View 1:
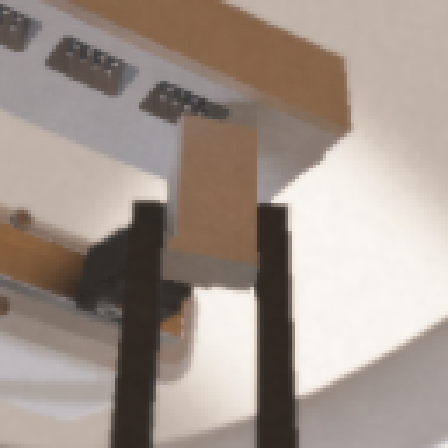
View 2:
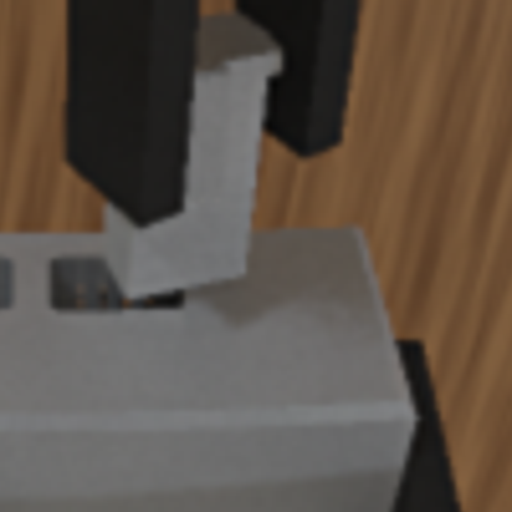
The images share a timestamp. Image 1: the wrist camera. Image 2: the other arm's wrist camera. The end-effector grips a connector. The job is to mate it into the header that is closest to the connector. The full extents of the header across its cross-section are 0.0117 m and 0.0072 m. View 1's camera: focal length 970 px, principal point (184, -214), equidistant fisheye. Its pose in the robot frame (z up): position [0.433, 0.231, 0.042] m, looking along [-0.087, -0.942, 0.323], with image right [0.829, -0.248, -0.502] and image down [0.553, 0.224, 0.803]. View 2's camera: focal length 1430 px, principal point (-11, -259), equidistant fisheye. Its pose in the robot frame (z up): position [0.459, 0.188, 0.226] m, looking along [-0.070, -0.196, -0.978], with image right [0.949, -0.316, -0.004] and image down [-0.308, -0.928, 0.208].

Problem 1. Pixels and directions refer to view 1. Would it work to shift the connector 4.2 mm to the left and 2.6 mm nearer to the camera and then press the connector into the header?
No. Turn the connector 16 degrees clockwise, as seen from its tail end. Then make that move, and slide it straight in.

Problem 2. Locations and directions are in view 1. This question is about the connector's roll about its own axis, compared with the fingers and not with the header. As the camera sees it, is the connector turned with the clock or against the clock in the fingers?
with

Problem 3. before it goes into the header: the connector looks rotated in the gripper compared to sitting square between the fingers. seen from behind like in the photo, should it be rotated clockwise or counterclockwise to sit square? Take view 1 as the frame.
counterclockwise
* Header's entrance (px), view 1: (184, 109)
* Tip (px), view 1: (213, 133)
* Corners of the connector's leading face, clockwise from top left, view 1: (181, 110), (257, 126), (243, 154), (169, 139)
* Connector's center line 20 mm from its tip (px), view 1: (210, 250)
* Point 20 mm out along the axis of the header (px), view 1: (176, 225)
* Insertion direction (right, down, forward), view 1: [0.05, -0.49, 0.87]
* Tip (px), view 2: (173, 266)
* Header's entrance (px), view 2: (115, 283)
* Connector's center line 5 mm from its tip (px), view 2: (177, 223)
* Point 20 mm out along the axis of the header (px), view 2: (125, 99)
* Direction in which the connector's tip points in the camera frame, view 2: [0.01, 0.94, 0.33]
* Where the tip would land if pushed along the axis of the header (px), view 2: (172, 283)
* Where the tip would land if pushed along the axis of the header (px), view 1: (213, 122)
